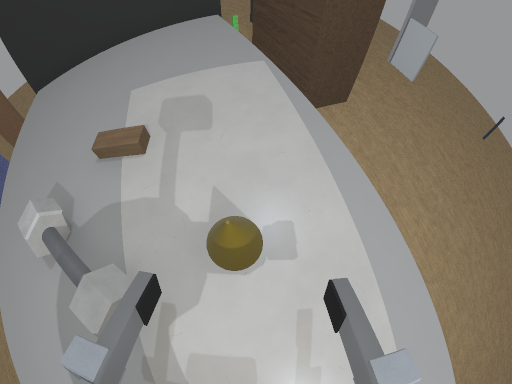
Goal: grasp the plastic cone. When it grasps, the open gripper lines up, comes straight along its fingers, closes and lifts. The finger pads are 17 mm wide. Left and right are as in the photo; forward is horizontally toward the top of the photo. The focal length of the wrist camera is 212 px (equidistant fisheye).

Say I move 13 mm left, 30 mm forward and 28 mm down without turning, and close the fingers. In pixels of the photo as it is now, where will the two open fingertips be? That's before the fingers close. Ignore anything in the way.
(162, 245) and (295, 251)

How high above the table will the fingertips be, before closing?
40 mm

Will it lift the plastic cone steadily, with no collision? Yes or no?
No
